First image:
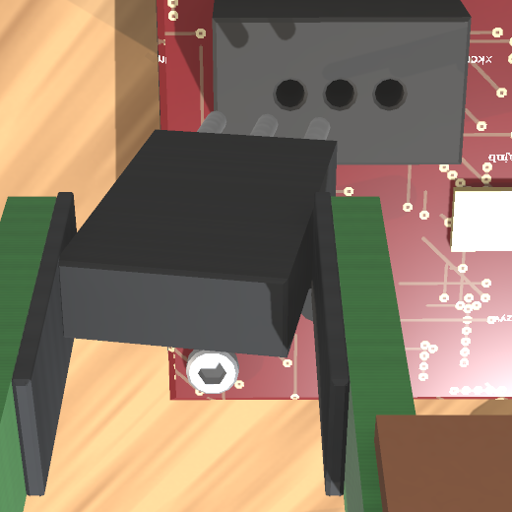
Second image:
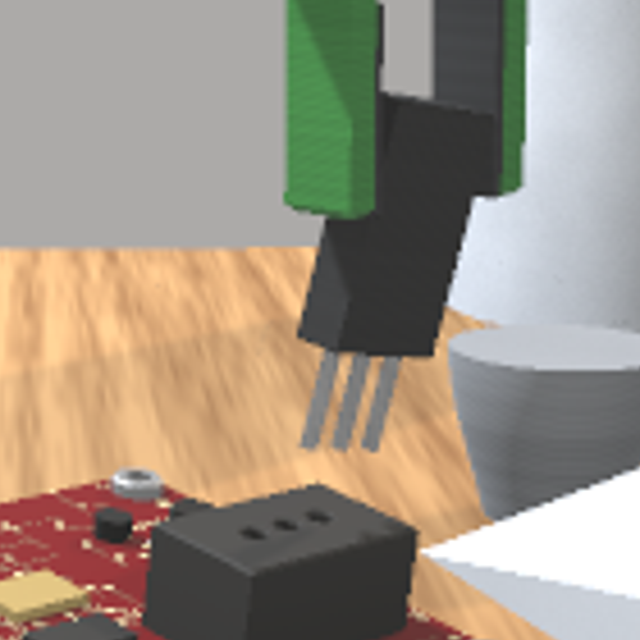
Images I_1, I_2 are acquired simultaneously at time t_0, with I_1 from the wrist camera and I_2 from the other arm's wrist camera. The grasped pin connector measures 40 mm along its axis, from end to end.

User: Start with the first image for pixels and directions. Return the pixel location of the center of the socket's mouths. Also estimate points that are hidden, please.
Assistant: [340, 94]

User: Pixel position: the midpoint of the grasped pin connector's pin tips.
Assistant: [267, 123]

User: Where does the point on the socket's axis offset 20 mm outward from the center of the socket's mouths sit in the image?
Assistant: [355, 163]

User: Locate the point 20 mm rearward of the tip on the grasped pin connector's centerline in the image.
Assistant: [226, 202]

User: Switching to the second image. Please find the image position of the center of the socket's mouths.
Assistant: [287, 524]

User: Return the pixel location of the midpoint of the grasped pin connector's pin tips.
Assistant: [339, 448]

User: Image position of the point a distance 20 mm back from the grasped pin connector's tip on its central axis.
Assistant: [383, 275]

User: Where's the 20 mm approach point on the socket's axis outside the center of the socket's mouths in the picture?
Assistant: [309, 352]

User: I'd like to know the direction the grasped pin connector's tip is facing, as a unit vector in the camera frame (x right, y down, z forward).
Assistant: [-0.22, 0.95, 0.20]

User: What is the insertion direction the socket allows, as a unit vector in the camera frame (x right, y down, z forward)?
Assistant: [-0.09, 0.94, 0.33]

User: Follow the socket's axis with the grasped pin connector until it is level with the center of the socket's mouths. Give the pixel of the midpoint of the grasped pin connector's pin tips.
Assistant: [330, 510]

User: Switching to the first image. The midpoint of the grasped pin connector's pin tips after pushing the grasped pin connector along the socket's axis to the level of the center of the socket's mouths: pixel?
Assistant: [266, 100]

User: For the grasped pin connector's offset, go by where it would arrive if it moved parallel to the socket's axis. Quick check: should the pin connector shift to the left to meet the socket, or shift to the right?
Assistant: It should shift to the right.

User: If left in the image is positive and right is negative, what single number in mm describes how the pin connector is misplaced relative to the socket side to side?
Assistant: +7.5 mm

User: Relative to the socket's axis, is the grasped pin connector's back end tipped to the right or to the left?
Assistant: left
